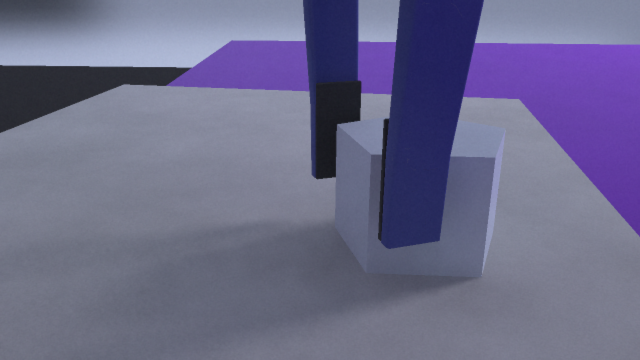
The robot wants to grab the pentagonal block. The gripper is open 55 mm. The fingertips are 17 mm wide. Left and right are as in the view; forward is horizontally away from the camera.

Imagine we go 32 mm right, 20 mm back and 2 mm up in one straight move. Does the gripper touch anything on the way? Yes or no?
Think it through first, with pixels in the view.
Path of the gripper's tip: (366, 202) to (474, 222)
Height above the table: 16 mm to 18 mm
After 7 mm, a finger hits the pentagonal block at (376, 118).
Answer: Yes
